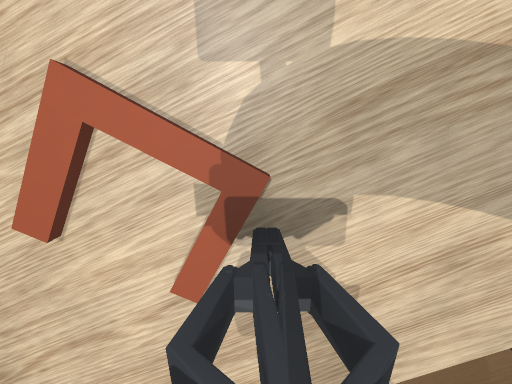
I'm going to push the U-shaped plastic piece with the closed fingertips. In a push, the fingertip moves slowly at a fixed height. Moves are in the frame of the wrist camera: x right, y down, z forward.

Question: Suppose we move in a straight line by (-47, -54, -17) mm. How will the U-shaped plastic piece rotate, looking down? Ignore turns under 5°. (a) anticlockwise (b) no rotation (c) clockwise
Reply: a

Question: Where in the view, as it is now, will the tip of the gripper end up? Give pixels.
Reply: (197, 167)

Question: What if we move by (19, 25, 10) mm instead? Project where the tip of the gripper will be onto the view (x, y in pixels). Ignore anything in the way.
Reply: (289, 270)

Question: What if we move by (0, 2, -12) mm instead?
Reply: (267, 249)
